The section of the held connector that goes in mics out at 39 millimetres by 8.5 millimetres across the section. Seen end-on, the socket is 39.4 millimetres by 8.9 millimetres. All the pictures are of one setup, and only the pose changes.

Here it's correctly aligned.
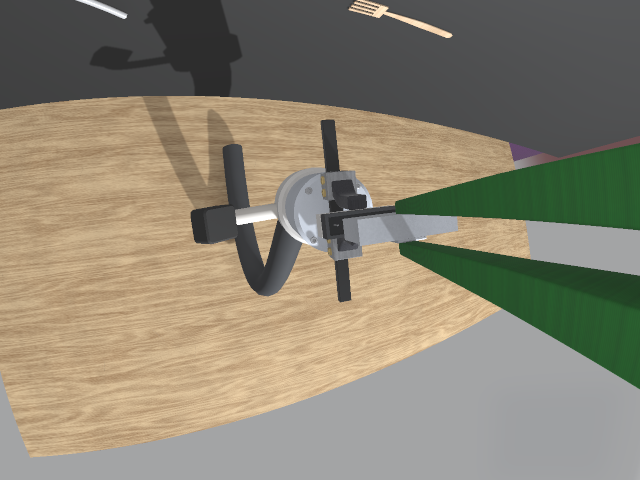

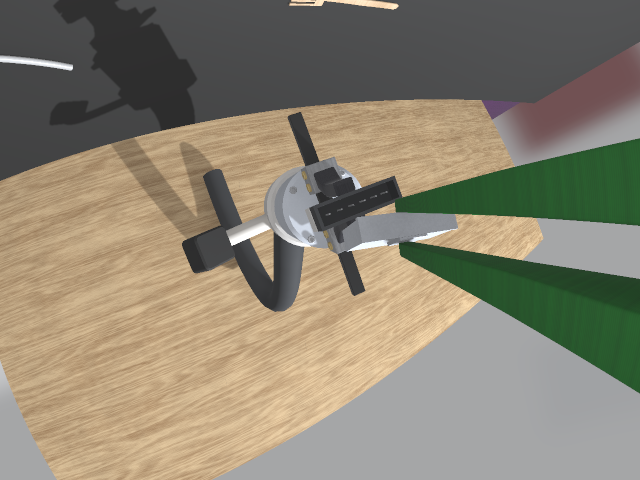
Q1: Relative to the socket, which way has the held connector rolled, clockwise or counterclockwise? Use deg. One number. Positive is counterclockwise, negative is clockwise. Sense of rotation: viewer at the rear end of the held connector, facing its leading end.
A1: -13.8
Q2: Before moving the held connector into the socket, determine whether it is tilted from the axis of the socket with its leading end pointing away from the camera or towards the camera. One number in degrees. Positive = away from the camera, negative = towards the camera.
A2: -2.2
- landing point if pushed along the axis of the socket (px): (374, 234)

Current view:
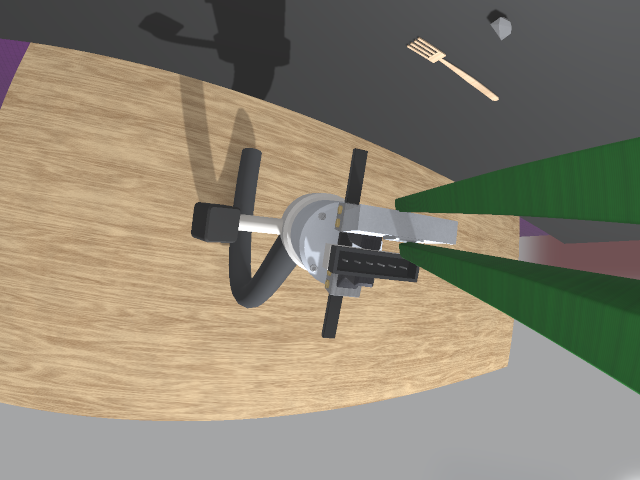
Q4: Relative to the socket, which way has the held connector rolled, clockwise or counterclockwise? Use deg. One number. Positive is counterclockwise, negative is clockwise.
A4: 0.6
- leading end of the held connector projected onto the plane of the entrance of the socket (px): (377, 227)

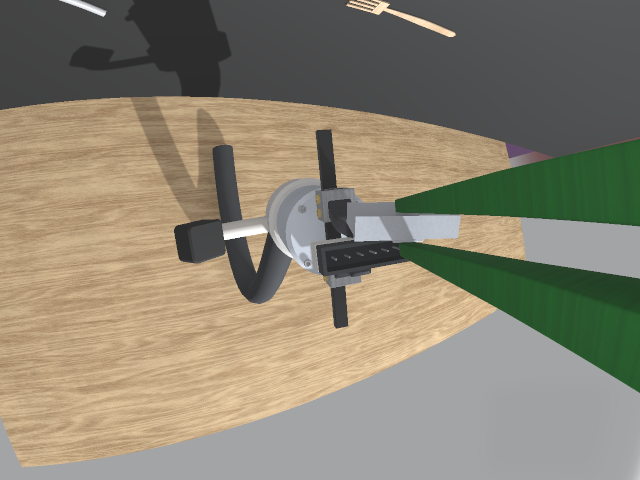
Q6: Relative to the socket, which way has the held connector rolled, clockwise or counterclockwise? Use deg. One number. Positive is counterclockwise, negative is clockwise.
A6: -4.5
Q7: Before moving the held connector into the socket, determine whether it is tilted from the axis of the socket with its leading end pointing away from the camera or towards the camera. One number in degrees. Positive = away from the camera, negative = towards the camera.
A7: 4.8
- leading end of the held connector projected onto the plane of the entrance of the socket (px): (387, 211)

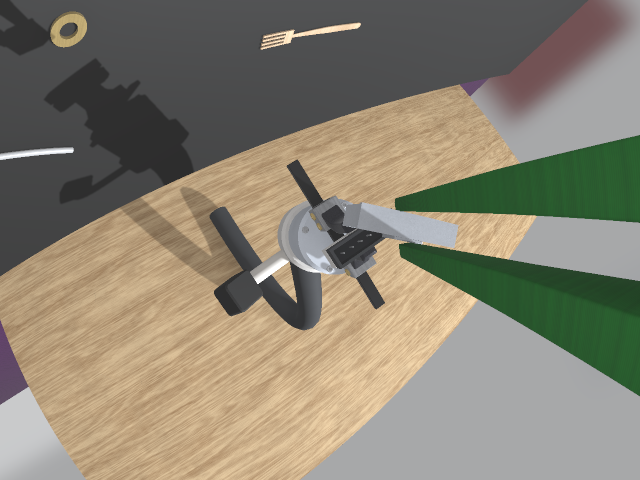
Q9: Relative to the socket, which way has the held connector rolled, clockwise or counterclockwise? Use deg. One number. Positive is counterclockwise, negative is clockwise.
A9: -43.0
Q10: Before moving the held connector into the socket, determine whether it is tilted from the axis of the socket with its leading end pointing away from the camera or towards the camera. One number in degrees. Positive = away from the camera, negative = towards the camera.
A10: 0.0
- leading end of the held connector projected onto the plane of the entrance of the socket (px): (359, 231)

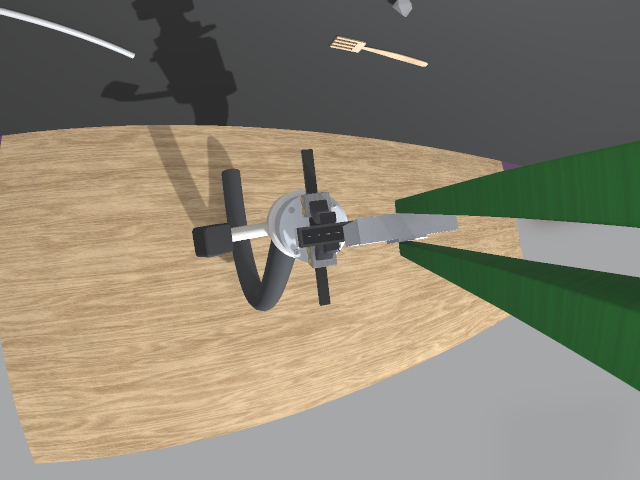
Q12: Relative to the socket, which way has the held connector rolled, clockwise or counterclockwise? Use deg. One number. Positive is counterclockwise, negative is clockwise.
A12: 0.0
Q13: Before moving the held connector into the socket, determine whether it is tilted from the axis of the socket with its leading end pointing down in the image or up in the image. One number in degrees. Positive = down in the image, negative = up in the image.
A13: 5.3
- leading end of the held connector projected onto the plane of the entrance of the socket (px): (345, 232)

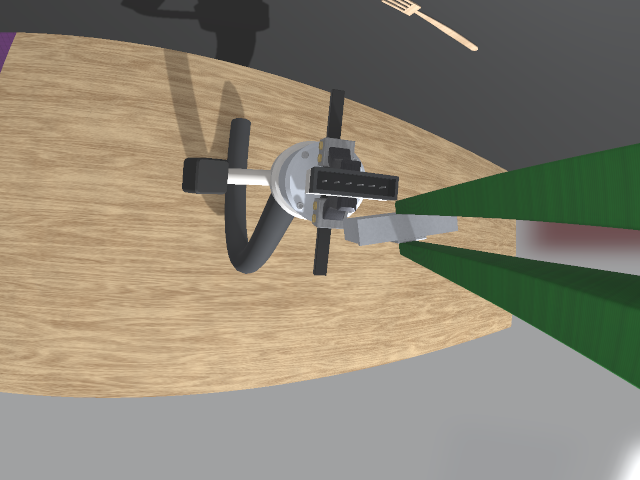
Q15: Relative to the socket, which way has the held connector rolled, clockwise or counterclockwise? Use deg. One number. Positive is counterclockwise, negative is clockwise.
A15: 11.2
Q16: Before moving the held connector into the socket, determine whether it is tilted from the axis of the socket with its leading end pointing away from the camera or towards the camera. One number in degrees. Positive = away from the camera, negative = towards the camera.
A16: 0.6
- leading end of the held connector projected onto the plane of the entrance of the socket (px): (369, 220)

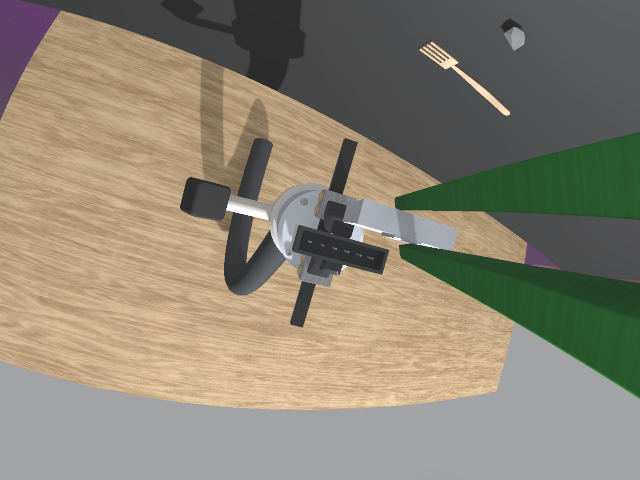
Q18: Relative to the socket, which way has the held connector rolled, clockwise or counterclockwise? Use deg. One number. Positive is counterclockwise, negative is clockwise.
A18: 0.4
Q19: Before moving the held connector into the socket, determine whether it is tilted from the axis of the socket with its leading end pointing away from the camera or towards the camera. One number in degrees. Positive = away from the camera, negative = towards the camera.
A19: -2.1
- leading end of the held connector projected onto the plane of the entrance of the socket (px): (377, 223)
